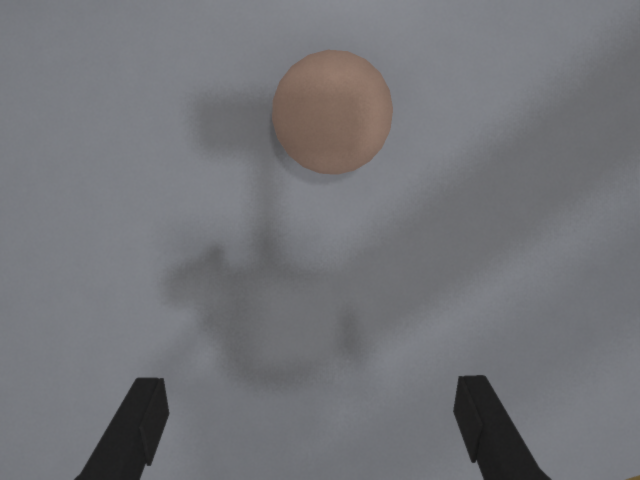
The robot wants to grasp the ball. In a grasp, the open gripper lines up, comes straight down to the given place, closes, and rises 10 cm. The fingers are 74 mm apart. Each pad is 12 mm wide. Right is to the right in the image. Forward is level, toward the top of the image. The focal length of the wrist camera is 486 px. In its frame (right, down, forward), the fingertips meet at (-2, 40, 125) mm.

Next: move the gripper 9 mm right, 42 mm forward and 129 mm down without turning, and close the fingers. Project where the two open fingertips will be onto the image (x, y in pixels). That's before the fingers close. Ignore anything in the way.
(250, 125) and (410, 126)

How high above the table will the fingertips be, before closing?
33 mm

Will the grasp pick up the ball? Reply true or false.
true

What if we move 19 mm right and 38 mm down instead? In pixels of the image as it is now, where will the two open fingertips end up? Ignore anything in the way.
(255, 313) and (481, 312)

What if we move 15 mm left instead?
(107, 396) and (397, 394)
